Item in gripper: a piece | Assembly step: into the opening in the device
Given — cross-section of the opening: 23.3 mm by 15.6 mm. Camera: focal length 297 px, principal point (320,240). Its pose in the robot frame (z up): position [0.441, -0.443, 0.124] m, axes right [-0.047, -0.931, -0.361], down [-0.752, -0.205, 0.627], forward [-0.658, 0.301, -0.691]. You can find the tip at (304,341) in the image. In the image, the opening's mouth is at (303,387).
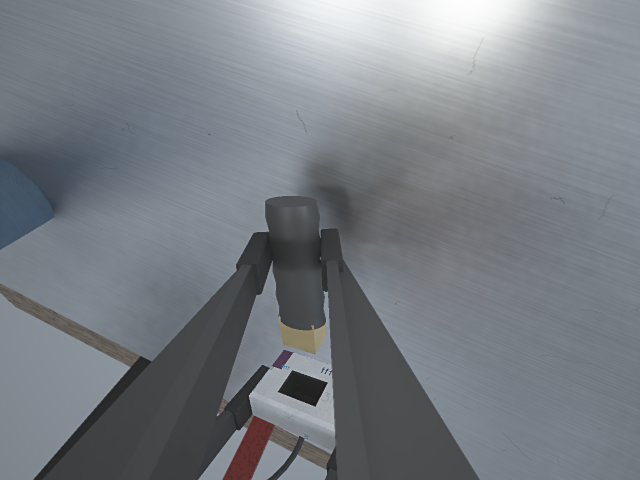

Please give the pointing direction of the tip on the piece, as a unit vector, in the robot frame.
[-0.95, -0.12, 0.28]
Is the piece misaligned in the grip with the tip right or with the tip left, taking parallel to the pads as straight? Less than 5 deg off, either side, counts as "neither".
neither
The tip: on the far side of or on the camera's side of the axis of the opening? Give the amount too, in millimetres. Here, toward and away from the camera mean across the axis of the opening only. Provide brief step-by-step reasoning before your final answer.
Tip at (304,341), opening at (303,387)
Gap along the axis ≈ 27.6 mm
Pushed straight in, it lands at (307,376)
Its miss has a component of 10.3 px away from the camera
Scale that way ≈ 1.34 px/mm
Offset = 10.3 / 1.34 = 7.7 mm
So: 7.7 mm to the far side
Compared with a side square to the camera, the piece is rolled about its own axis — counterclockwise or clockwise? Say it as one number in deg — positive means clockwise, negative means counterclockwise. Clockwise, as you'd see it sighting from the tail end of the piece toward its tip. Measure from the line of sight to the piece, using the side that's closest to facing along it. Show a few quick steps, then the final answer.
Across its tip, its midline runs from (289,337) to (320,346)
Square to the camera, that would run from (287,344) to (321,339)
So it's rolled about 32° clockwise
So: 32
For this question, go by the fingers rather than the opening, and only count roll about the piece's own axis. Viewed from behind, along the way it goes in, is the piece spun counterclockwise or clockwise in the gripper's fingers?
clockwise
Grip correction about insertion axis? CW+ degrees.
-25°
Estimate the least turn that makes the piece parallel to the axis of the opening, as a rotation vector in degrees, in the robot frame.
[0, 0, 0]
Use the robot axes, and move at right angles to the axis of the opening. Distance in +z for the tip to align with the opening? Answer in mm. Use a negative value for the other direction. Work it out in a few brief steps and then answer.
Move right ≈ -3.6 mm, along [-0.03, -0.87, -0.49]
Move away from the camera ≈ -7.6 mm, along [-0.30, 0.47, -0.83]
z: -3.6 × -0.49 + -7.6 × -0.83 = 8.1 mm
So: 8.1
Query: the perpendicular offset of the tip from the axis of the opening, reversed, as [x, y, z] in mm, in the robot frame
[2.4, -0.5, 8.1]
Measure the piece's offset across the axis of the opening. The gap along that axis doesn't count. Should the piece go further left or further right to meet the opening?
left
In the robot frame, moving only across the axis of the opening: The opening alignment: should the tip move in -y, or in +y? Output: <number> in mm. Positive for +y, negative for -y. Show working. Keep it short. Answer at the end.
Move right ≈ -3.6 mm, along [-0.03, -0.87, -0.49]
Move away from the camera ≈ -7.6 mm, along [-0.30, 0.47, -0.83]
y: -3.6 × -0.87 + -7.6 × 0.47 = -0.4 mm
So: -0.4
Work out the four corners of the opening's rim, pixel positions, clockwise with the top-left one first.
(292,371), (325,383), (314,404), (279,391)
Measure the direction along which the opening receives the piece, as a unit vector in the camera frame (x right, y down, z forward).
[0.06, 0.92, 0.40]
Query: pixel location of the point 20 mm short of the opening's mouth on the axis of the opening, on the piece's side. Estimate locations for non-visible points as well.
(300,362)
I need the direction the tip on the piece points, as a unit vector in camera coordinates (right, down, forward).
[0.06, 0.92, 0.40]
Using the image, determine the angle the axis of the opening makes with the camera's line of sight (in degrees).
41
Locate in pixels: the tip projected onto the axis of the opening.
(299,352)
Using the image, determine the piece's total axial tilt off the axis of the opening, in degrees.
0
